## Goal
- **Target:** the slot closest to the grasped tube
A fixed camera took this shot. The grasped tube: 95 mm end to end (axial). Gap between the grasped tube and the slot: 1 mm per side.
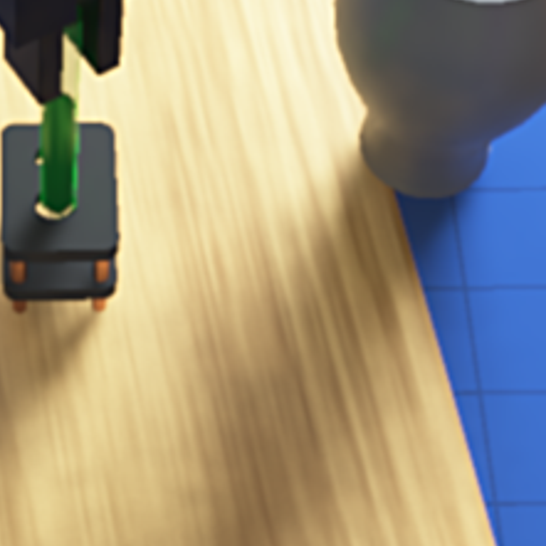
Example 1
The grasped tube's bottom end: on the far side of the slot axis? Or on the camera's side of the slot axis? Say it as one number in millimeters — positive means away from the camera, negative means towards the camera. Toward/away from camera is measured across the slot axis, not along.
-0.8
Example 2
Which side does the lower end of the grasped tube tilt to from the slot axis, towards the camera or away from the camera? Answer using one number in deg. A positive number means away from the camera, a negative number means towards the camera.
0
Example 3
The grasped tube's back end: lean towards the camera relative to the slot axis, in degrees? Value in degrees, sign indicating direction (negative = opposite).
0
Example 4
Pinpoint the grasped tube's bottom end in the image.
[57, 204]
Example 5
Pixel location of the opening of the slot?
[56, 202]
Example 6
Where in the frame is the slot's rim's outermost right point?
[76, 203]
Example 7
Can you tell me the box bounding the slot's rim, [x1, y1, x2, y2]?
[35, 185, 76, 220]
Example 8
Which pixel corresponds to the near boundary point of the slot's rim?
[55, 220]
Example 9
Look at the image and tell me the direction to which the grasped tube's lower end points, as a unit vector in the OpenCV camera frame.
[-0.03, 0.56, 0.83]
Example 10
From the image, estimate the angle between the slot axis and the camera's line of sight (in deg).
33
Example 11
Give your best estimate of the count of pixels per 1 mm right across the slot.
3.3
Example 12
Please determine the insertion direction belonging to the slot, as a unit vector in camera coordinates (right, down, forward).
[-0.03, 0.55, 0.83]
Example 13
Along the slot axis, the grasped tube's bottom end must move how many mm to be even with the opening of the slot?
0.2 mm
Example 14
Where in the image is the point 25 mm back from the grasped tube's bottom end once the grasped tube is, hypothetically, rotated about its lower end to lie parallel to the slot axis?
[58, 159]
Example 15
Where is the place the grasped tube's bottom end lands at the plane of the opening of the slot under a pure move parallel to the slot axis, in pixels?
[57, 205]
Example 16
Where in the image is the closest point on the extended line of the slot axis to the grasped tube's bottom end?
[56, 202]
